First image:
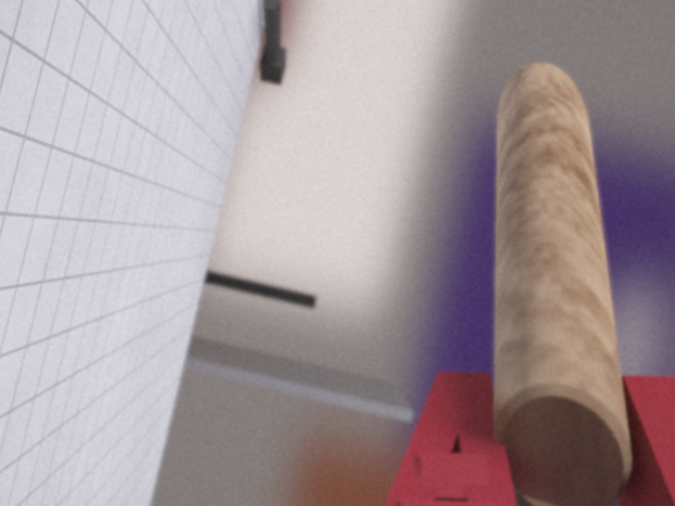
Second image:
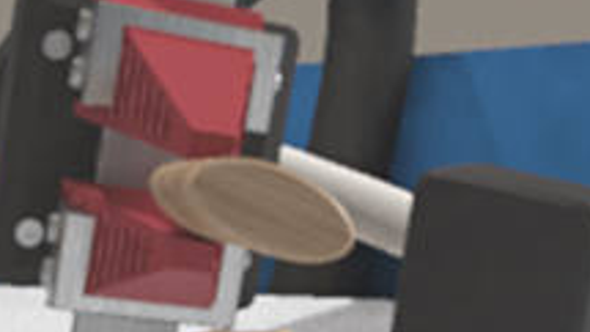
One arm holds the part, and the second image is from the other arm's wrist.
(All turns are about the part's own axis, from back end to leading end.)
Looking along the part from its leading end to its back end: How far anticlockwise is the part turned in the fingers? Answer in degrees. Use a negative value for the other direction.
-14

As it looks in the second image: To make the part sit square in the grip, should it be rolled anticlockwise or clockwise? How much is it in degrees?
14° anticlockwise

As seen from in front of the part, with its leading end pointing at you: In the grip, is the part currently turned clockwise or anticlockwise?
clockwise

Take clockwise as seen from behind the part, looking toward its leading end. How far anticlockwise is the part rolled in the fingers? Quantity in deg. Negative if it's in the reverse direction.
14

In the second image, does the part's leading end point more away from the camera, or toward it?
toward
